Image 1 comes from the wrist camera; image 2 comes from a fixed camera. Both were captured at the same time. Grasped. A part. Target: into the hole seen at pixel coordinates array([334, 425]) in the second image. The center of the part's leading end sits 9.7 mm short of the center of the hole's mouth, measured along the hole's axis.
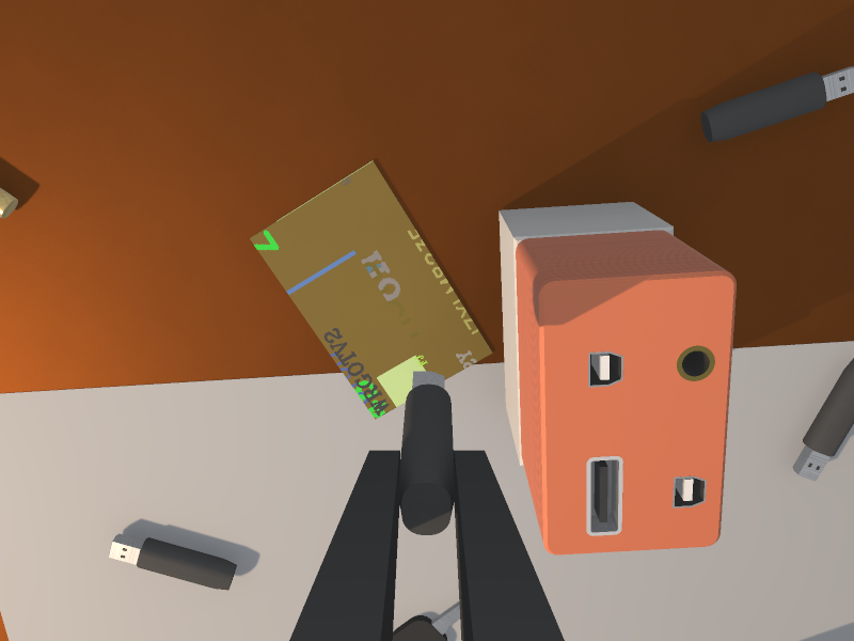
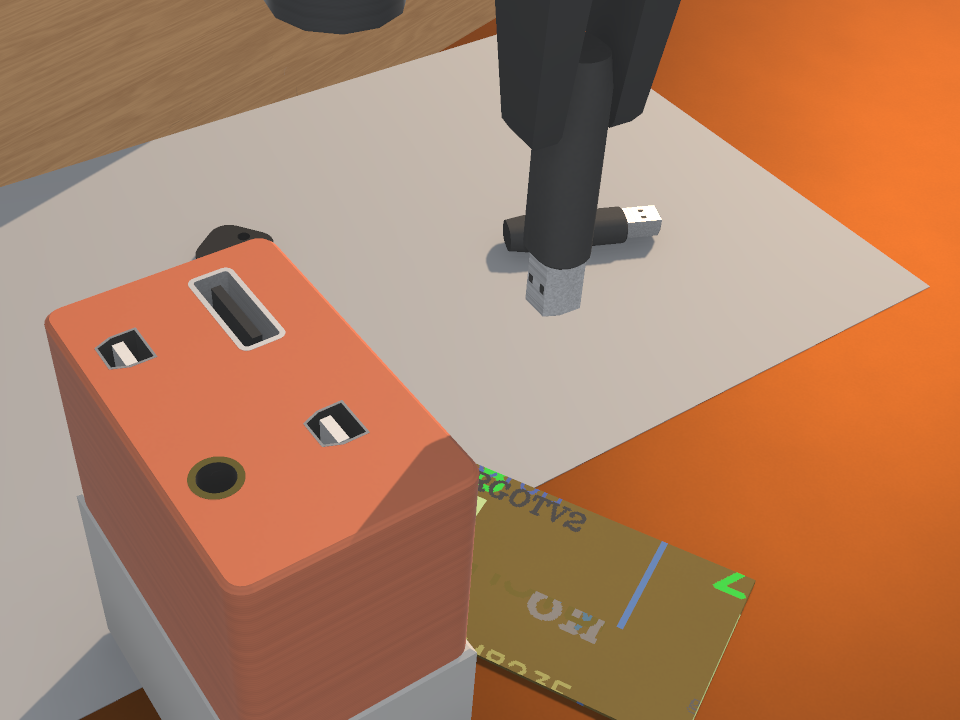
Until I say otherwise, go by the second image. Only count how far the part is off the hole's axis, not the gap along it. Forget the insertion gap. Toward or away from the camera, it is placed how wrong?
Too far away from the camera
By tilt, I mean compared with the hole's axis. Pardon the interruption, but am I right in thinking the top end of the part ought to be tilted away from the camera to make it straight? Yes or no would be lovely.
No
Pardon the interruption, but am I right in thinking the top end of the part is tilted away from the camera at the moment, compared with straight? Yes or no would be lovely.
Yes
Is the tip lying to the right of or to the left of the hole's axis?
Right
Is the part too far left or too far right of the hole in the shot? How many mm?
Right, 36.9 mm
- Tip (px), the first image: (428, 386)
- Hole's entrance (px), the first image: (605, 369)
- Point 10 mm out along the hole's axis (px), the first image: (615, 384)
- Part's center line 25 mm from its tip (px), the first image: (427, 437)
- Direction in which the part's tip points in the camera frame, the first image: [0.01, -0.33, 0.94]
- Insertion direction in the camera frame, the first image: [0.00, -0.31, 0.95]
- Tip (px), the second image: (550, 302)
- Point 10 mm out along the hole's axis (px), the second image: (333, 383)
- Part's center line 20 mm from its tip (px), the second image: (560, 211)
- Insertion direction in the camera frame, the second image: [-0.05, 0.73, 0.68]
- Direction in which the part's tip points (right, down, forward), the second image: [-0.05, 0.75, 0.66]
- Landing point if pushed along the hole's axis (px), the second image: (545, 342)
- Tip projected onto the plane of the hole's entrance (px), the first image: (428, 371)
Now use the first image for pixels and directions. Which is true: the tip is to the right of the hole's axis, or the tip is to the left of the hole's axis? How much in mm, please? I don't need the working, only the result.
42.0 mm left
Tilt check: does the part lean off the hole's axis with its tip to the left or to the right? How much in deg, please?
1° right
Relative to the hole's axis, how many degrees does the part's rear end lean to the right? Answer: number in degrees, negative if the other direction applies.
-1
